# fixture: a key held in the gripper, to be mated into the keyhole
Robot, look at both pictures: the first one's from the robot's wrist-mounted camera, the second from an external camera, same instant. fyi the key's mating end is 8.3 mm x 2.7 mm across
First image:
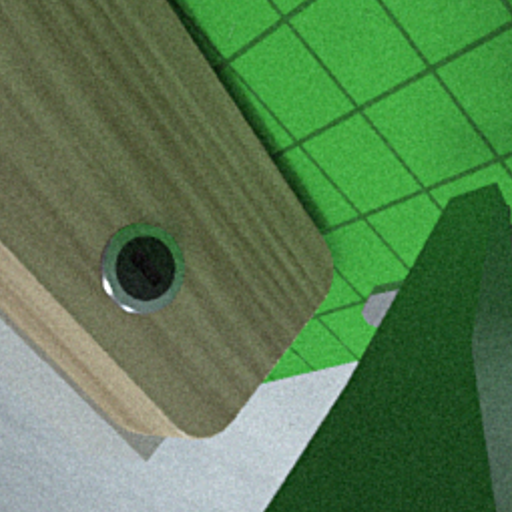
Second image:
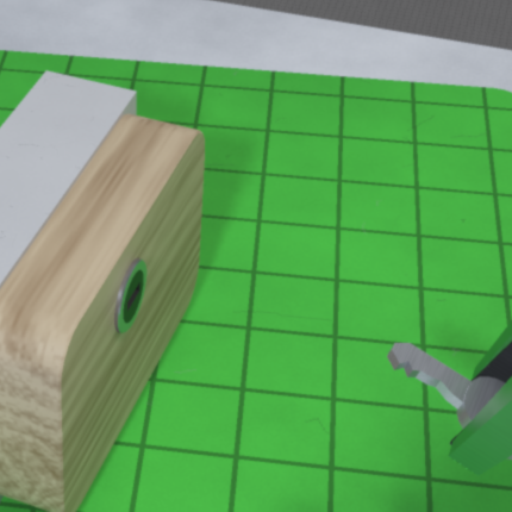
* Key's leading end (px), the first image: (366, 312)
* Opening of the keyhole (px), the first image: (146, 268)
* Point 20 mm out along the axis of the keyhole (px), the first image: (206, 264)
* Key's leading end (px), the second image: (390, 349)
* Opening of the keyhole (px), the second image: (133, 296)
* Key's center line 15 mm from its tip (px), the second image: (446, 384)
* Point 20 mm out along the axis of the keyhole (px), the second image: (206, 317)
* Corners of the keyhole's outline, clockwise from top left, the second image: (139, 281), (139, 290), (127, 312), (127, 302)
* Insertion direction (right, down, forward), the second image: [-0.91, -0.23, 0.33]
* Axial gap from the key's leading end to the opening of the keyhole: 66.9 mm
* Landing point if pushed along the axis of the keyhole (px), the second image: (127, 277)
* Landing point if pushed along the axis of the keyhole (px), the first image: (126, 315)
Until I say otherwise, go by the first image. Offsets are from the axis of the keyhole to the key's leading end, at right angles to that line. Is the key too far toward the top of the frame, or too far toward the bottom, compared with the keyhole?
Too far toward the bottom
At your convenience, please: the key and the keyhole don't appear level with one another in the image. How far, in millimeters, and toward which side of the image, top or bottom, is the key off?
Toward the bottom, 10.1 mm
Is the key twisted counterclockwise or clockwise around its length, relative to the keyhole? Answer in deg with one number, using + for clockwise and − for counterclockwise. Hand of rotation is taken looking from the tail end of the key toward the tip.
2
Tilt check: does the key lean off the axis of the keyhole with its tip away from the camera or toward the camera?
Toward
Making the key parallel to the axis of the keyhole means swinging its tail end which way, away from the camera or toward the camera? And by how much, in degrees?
18 degrees toward
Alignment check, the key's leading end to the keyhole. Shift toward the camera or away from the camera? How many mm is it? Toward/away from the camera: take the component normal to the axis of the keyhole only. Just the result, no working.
4.8 mm away
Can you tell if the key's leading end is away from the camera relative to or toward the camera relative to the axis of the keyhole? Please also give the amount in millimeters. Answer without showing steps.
4.8 mm toward
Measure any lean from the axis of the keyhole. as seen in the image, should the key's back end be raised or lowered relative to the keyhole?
it should be lowered.
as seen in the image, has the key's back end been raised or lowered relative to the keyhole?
it's been raised.
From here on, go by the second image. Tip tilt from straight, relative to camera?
11° toward the camera.
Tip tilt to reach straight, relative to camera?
11° away from the camera.
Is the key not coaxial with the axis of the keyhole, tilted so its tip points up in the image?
Yes
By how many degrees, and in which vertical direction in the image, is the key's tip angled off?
17° up
